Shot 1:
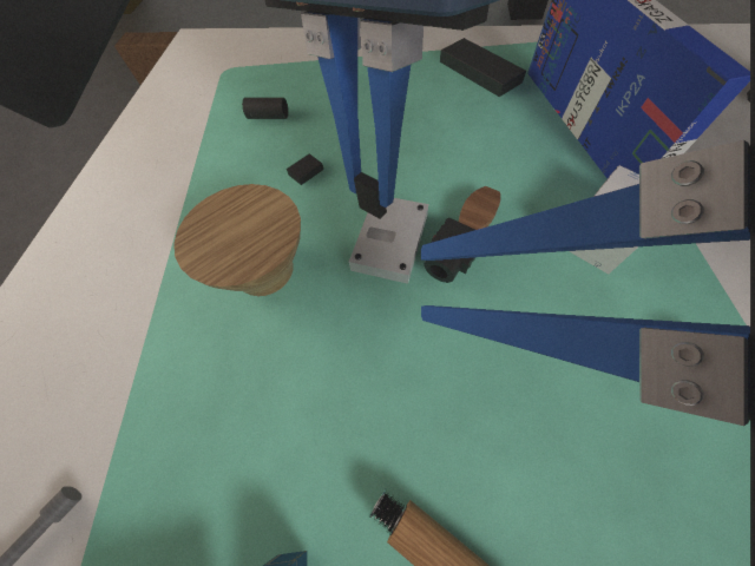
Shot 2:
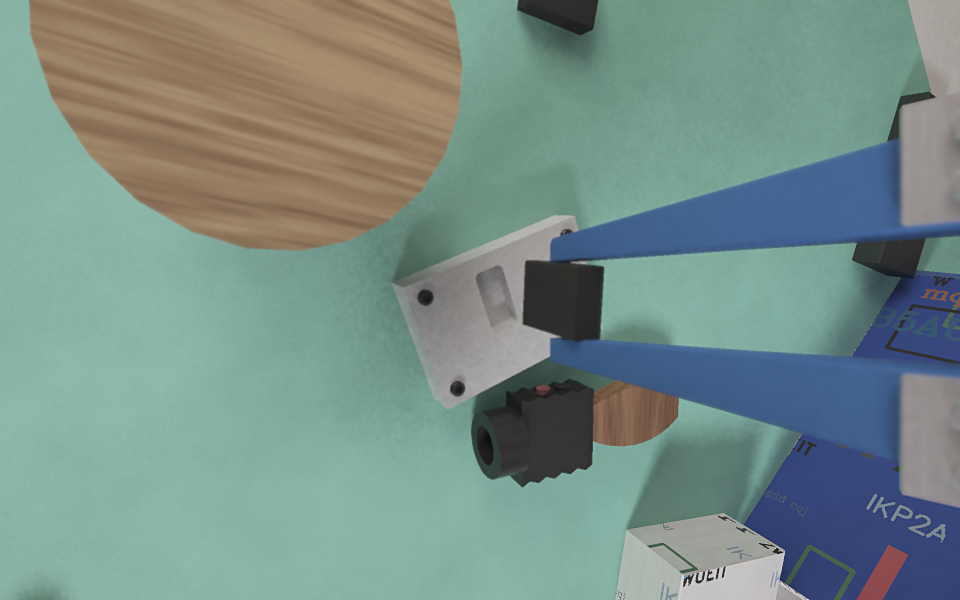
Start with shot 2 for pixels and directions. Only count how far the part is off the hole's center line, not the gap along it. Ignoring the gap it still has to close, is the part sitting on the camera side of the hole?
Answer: Yes
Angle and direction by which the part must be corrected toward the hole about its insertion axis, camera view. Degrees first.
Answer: 22° counterclockwise
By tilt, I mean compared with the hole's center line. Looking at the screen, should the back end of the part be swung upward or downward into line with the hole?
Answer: downward
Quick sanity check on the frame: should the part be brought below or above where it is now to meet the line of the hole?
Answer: Below
